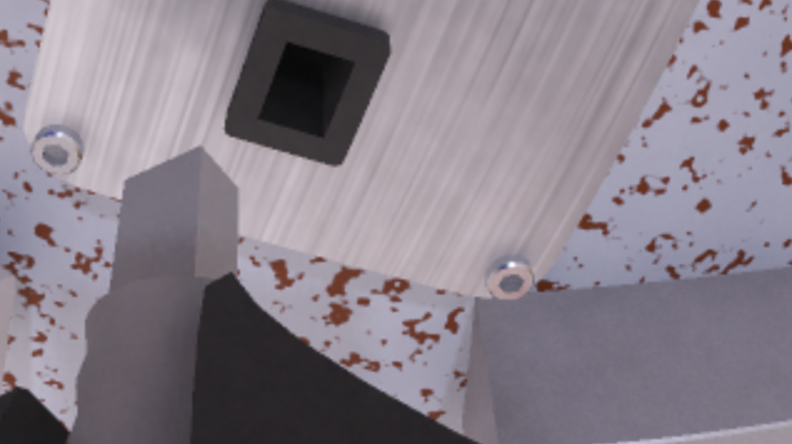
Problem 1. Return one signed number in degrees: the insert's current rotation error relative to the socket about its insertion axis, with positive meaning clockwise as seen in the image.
41
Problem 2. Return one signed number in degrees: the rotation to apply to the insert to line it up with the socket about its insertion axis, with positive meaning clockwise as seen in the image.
-41
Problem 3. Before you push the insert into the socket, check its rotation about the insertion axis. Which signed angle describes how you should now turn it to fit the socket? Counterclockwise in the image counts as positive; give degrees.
+41°
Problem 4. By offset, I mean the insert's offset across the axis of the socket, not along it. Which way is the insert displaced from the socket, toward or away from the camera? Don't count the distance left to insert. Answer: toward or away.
away
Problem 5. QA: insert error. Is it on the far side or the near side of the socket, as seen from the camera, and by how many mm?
Far side, 2.6 mm
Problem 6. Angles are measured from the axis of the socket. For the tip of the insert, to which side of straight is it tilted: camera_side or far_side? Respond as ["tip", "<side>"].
["tip", "camera_side"]
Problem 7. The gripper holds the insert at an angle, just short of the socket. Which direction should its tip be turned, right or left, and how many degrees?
Right, 4 degrees
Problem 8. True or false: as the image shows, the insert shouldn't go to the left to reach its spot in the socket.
True
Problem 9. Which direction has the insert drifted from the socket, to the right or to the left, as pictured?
It has drifted to the left.
